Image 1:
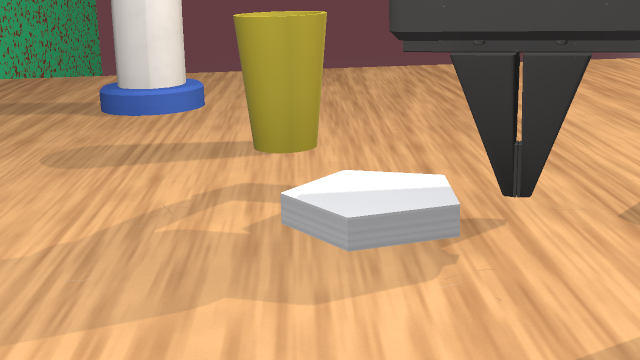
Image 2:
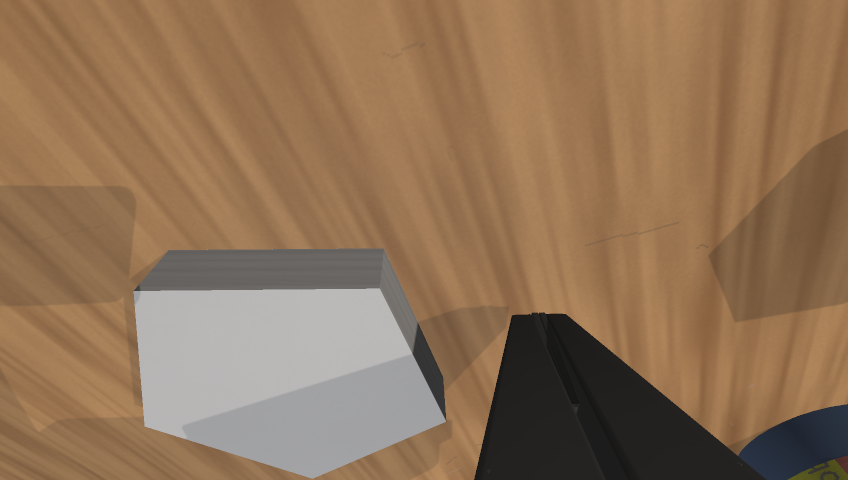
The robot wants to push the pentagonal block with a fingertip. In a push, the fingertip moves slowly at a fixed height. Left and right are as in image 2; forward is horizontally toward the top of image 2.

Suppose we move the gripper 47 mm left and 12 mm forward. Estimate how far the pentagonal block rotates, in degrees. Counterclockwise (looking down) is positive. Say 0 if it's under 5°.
22

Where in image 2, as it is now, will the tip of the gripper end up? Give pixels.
[333, 287]

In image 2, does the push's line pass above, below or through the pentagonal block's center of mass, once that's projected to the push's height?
Above it

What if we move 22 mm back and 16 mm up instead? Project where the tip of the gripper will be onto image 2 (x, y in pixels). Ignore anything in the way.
[538, 439]

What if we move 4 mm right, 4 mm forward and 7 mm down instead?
[548, 292]

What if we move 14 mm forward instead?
[545, 279]

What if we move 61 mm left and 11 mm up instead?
[267, 365]

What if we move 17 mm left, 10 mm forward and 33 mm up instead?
[490, 432]
